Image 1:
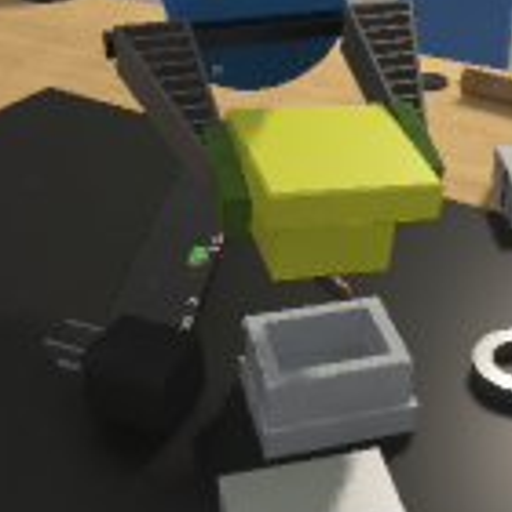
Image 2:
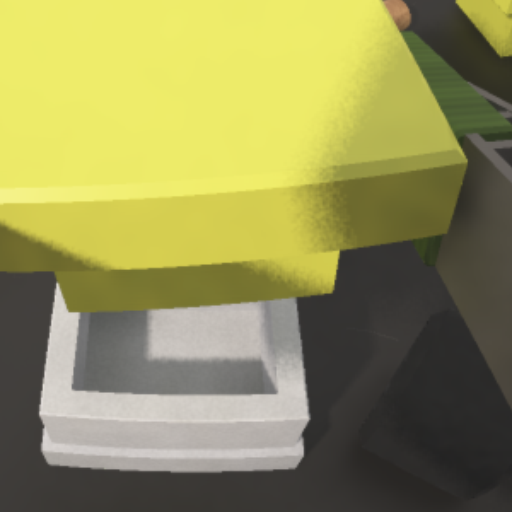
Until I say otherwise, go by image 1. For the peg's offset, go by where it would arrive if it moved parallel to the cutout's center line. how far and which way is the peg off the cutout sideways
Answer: 3 mm left

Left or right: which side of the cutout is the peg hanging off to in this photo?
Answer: left

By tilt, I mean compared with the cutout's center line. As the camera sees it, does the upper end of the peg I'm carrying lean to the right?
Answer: Yes

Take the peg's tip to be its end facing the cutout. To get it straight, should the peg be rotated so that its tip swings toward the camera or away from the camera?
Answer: Toward the camera

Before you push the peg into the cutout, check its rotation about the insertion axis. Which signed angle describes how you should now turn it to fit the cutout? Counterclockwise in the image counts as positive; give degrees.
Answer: -2°

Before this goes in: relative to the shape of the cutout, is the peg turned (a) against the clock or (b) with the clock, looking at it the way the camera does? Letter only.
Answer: a

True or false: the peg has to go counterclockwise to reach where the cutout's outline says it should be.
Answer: False.
